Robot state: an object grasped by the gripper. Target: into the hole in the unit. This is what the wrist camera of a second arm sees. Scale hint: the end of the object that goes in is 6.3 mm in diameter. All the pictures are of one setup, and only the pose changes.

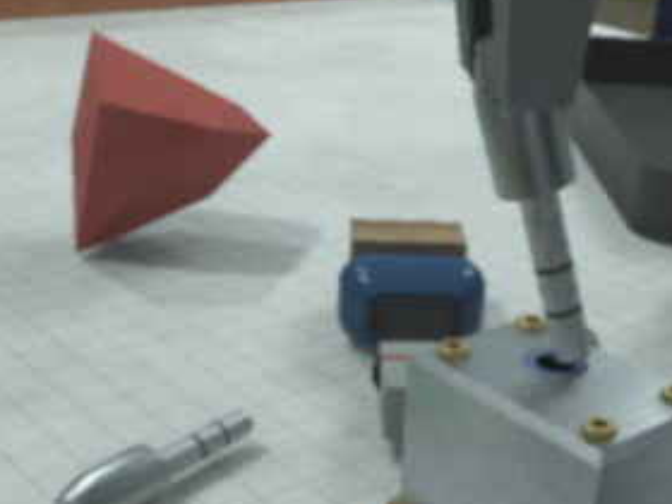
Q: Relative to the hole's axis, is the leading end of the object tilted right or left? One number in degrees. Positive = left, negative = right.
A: -19

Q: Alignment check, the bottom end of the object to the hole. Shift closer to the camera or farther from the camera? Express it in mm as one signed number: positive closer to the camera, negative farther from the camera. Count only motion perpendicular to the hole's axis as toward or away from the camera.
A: -1.7
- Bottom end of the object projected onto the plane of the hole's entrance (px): (572, 370)

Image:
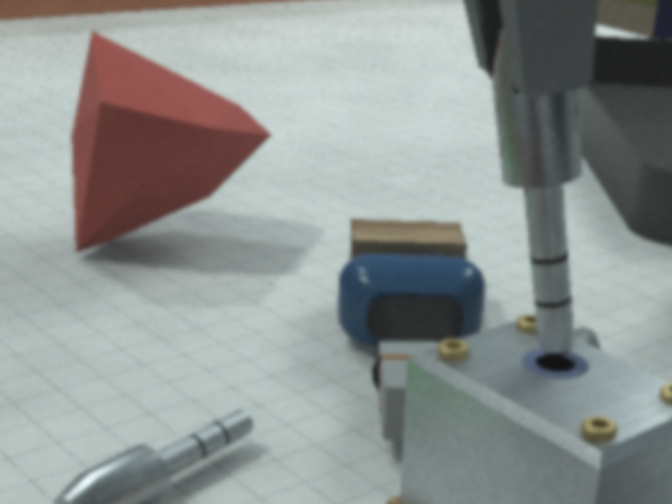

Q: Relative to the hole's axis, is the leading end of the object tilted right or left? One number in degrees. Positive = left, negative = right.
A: -11

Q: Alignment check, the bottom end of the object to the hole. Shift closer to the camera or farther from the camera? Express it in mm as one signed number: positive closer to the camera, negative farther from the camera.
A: 2.2
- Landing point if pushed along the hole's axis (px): (556, 357)

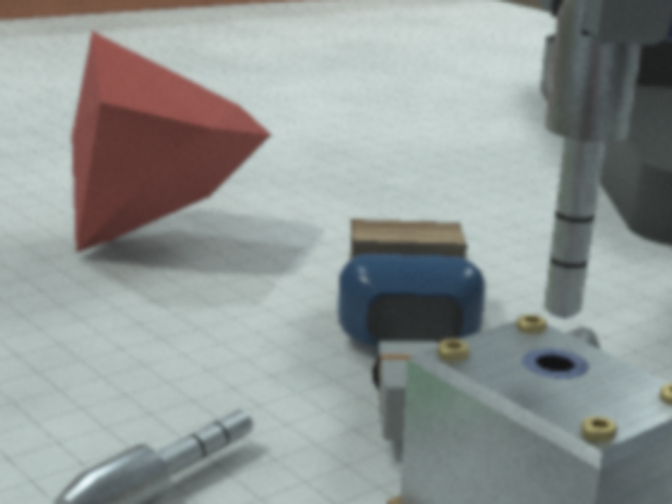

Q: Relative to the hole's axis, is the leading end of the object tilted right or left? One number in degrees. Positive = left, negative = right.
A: 0

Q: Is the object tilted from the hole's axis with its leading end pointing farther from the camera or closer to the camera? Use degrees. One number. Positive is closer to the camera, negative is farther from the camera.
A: 0

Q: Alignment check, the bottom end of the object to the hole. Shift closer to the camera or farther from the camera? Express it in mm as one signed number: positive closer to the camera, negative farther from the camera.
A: 0.0
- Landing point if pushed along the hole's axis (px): (555, 363)

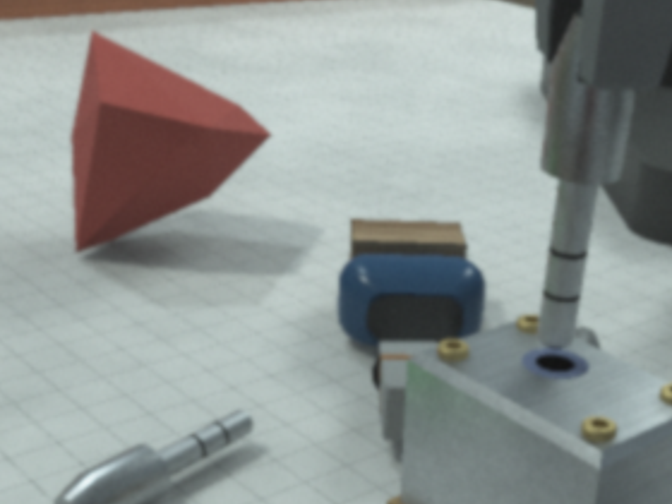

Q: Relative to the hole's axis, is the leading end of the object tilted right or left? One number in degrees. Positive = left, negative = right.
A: 1

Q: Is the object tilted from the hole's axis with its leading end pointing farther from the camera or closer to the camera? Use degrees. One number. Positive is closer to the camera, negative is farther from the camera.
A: -2

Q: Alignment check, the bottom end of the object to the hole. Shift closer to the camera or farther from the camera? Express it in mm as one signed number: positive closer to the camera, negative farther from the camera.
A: 1.6
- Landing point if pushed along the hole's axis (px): (552, 359)
